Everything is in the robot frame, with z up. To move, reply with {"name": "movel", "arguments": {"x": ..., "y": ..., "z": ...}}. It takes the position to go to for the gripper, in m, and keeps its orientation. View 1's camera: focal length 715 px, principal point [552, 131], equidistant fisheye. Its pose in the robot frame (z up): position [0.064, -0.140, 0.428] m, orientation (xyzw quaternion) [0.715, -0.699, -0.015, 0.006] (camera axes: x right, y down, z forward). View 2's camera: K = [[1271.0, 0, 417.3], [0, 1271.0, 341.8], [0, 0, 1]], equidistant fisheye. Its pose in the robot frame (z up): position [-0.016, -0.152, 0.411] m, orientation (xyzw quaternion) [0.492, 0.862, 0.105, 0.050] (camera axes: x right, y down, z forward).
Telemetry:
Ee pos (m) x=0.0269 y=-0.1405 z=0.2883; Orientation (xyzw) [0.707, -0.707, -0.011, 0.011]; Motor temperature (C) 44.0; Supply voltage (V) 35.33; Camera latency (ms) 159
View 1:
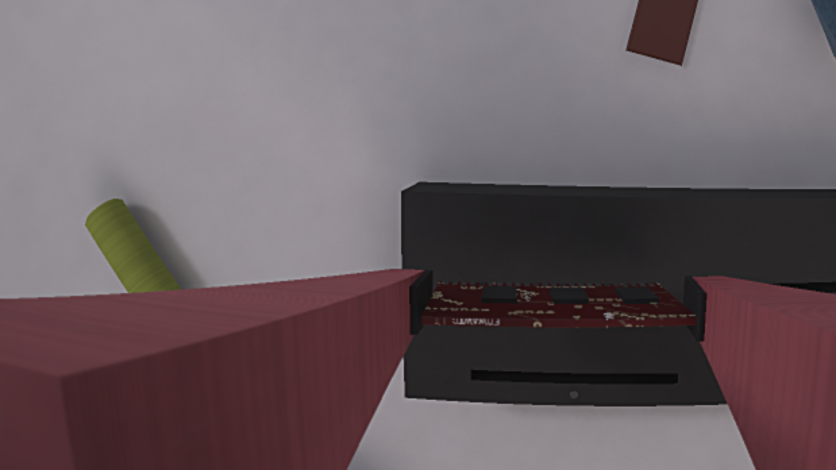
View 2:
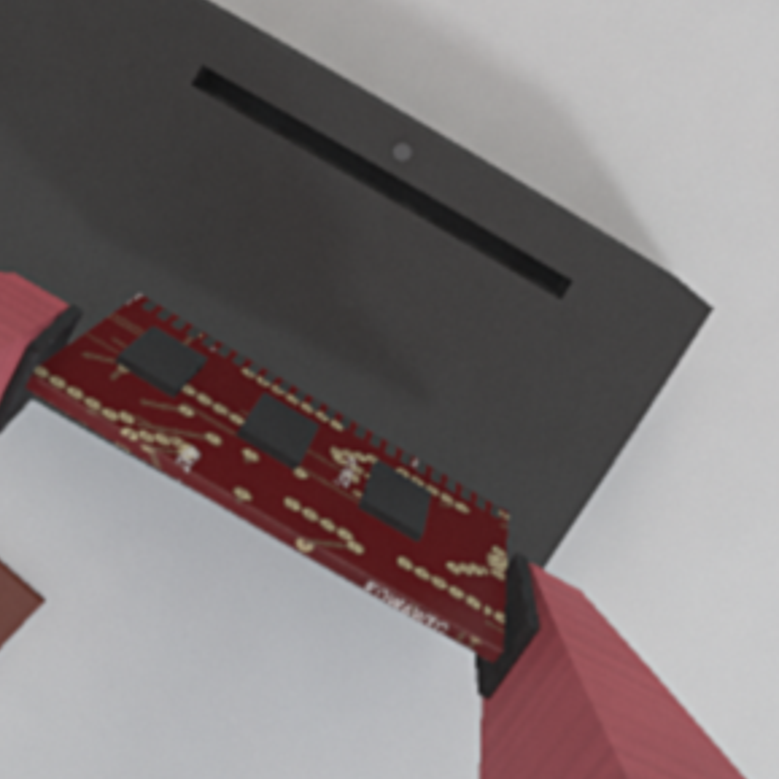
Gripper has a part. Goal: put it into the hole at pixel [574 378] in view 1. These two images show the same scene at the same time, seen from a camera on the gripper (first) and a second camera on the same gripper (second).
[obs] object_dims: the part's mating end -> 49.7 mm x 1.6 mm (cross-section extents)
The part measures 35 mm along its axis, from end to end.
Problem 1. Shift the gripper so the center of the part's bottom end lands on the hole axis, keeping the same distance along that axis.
{"name": "movel", "arguments": {"x": 0.0015, "y": -0.1471, "z": 0.2883}}
